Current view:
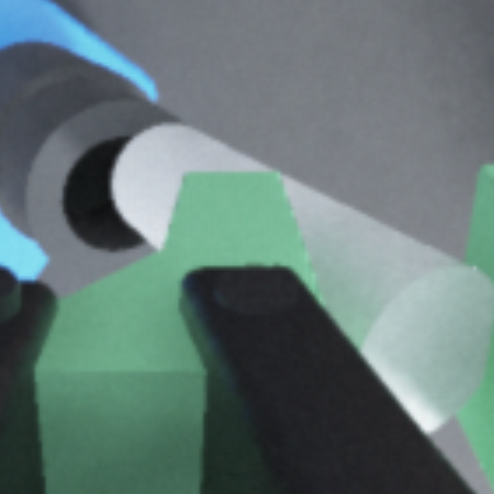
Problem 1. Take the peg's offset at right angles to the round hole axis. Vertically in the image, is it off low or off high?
High
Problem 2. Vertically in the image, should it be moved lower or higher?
Lower
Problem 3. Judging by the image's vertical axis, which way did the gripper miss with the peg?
Up
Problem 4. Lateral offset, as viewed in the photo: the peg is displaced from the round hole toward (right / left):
Right
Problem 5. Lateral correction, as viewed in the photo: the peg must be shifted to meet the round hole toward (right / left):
Left
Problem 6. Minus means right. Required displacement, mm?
6 mm
